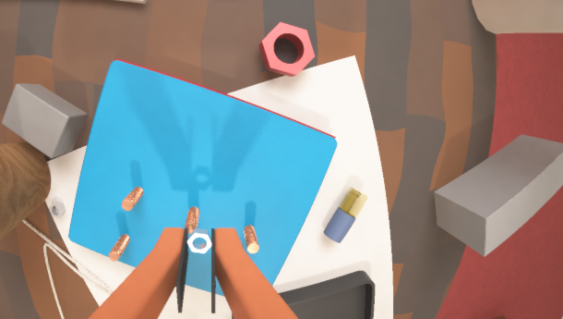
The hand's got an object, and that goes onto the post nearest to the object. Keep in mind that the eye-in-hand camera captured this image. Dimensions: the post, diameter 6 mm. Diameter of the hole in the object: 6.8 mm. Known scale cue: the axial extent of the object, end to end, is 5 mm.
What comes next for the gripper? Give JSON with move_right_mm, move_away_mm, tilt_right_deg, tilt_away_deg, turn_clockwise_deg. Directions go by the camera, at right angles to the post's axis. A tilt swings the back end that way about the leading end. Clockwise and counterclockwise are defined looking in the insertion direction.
{"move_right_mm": -5.1, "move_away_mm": -0.9, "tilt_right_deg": -2, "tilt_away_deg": -4, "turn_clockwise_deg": 0}
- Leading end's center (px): (200, 237)
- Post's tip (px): (190, 228)
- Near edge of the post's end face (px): (191, 222)
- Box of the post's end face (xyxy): [184, 222, 196, 233]
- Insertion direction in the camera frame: [0.04, -0.20, 0.98]
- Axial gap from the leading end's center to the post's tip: 6.6 mm
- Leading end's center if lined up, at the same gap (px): (189, 234)
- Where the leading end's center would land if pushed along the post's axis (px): (200, 231)
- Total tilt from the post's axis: 4°
